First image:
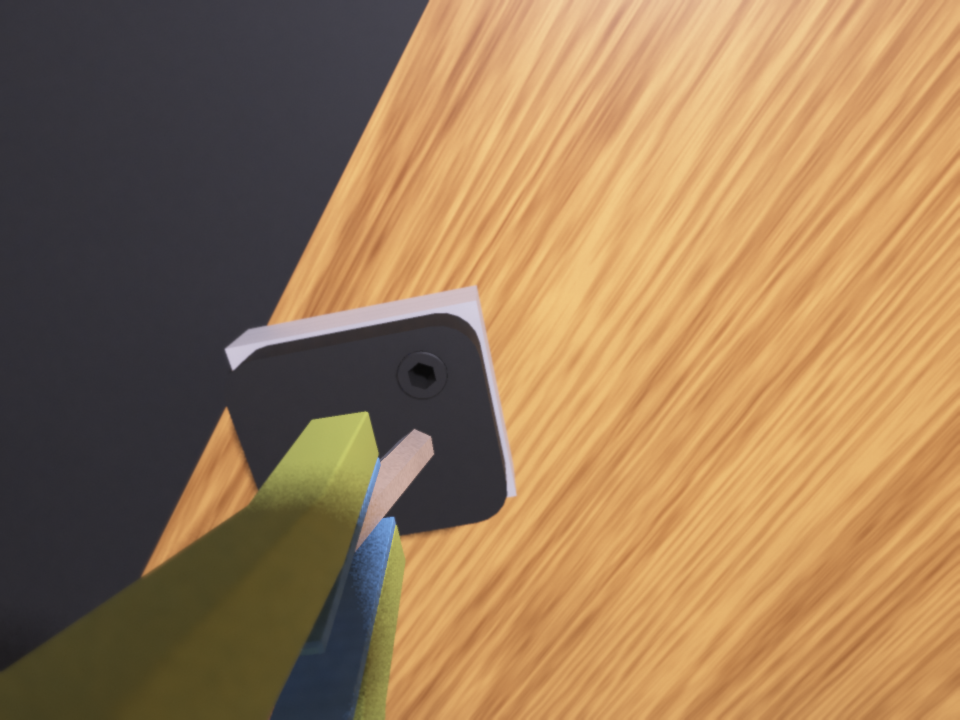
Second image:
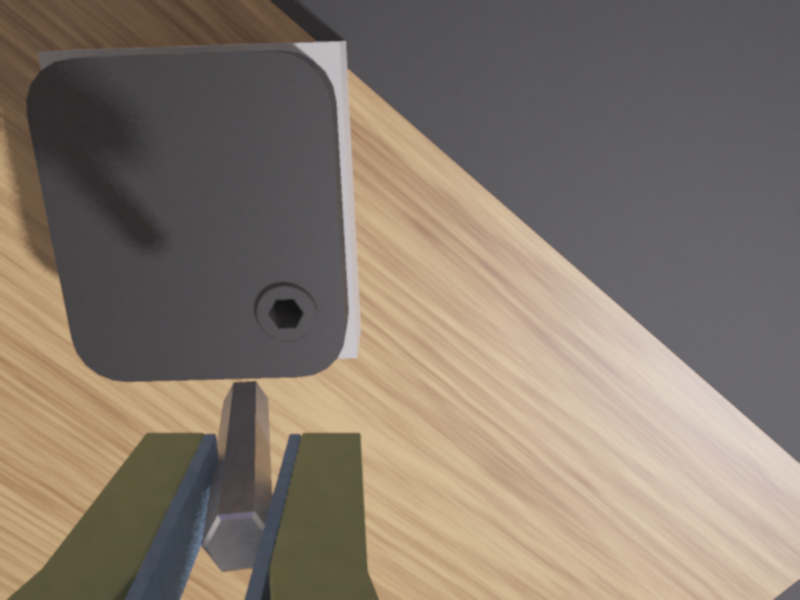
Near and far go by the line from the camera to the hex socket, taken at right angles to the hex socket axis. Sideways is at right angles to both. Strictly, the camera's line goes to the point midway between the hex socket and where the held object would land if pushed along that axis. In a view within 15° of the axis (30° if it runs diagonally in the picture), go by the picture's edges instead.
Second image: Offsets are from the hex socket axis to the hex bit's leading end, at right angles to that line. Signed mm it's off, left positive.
1 mm
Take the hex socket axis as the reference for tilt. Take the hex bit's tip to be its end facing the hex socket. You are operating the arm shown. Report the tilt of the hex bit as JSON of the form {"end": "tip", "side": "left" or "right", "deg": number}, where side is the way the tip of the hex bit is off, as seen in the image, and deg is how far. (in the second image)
{"end": "tip", "side": "left", "deg": 6}
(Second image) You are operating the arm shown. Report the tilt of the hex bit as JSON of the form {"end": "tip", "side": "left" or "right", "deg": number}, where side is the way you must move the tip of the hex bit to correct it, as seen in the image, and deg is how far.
{"end": "tip", "side": "right", "deg": 6}
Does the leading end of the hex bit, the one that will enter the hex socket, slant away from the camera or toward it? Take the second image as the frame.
away
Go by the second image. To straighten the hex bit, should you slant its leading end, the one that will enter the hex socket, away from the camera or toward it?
toward
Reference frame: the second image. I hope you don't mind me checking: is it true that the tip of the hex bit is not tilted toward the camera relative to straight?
Yes
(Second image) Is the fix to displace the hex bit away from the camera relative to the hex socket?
No
